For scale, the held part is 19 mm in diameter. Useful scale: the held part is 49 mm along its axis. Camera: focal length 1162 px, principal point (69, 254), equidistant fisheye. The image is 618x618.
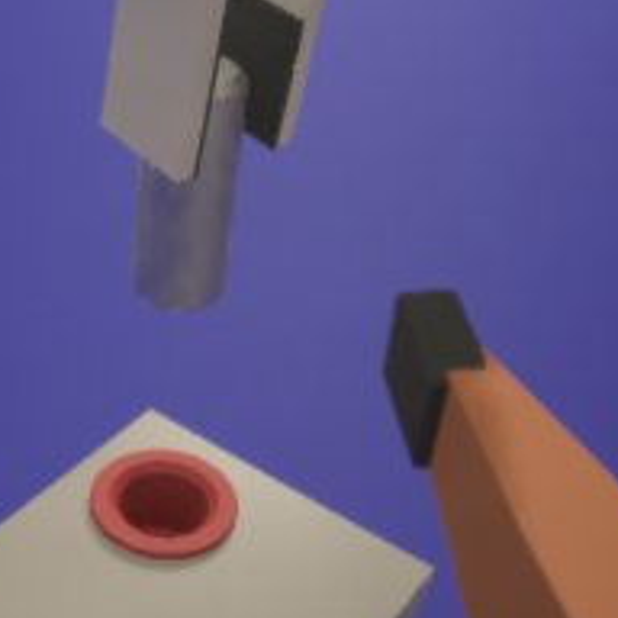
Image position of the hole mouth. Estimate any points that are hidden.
(164, 498)
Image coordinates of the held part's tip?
(177, 290)
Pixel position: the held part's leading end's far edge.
(179, 271)
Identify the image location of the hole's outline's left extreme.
(118, 492)
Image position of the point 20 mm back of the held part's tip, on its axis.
(185, 204)
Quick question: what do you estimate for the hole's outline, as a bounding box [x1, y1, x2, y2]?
[118, 466, 210, 532]
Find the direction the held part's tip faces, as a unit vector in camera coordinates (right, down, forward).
[-0.03, 0.84, 0.54]
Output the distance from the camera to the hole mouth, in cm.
27.2 cm
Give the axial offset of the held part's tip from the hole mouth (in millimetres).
58.5 mm
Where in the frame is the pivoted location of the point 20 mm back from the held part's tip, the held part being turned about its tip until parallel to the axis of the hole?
(187, 206)
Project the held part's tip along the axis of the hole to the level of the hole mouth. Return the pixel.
(152, 495)
